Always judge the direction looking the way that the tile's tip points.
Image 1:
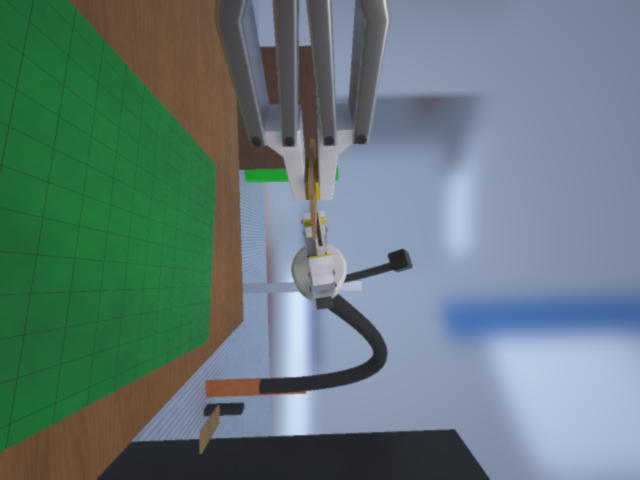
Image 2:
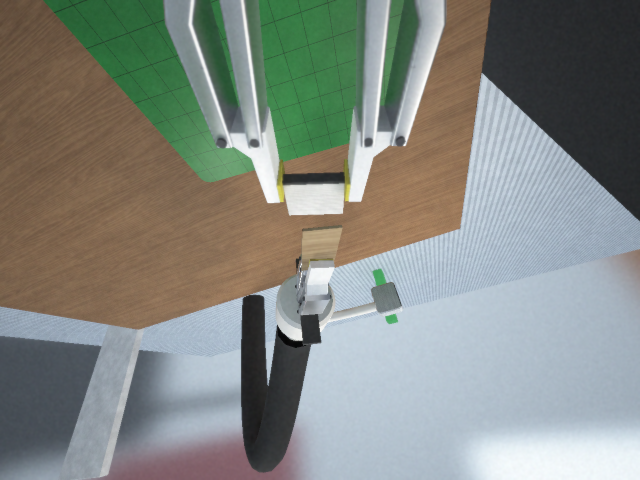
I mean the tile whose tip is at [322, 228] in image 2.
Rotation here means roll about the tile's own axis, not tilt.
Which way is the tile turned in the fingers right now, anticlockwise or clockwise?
Clockwise
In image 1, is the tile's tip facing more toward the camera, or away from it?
Away
